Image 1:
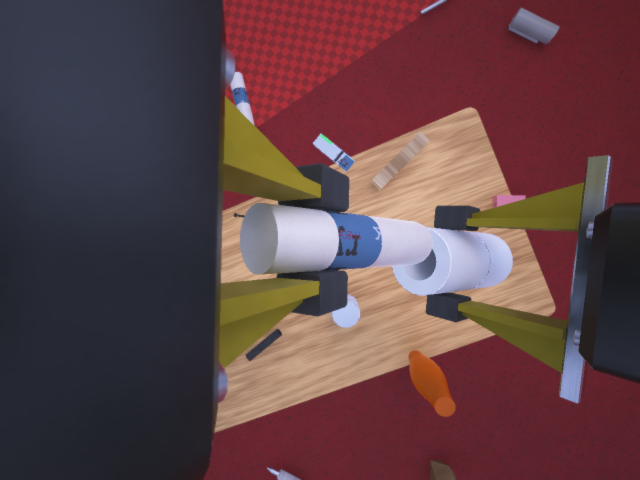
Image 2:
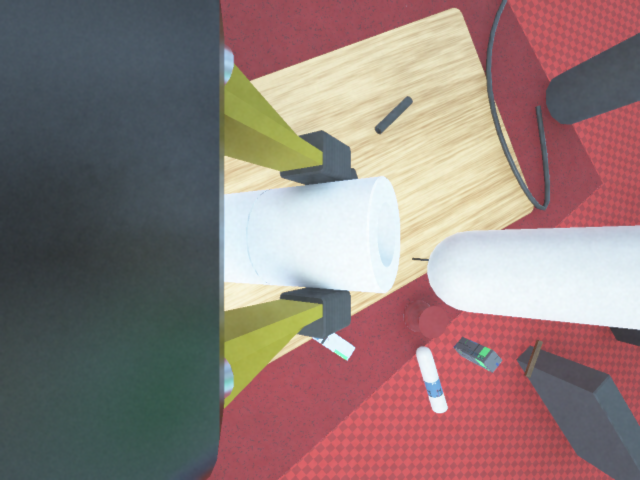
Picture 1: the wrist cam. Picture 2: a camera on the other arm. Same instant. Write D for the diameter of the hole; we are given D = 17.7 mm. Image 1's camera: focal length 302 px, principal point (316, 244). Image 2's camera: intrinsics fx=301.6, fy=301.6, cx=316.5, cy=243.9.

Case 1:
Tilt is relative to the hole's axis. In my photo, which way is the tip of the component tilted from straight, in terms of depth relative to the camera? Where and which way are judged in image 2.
Away from the camera
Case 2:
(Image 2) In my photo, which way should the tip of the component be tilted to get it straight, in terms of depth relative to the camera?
Toward the camera
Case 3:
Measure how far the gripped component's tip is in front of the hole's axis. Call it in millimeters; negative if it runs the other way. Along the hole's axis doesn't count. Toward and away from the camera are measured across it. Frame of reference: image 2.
7.9
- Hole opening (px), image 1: (418, 261)
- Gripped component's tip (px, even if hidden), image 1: (420, 243)
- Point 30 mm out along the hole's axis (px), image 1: (373, 261)
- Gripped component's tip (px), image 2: (429, 269)
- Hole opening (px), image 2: (387, 234)
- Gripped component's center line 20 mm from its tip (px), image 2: (537, 273)
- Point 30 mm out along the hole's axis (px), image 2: (519, 232)
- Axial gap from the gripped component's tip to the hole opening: 11.9 mm
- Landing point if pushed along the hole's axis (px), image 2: (378, 267)
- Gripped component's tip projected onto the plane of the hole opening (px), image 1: (436, 244)
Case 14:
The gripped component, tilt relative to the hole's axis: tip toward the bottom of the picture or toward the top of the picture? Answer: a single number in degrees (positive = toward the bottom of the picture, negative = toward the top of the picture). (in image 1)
-0.7
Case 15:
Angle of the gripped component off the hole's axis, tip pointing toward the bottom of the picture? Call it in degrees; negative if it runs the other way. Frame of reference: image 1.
-0.7
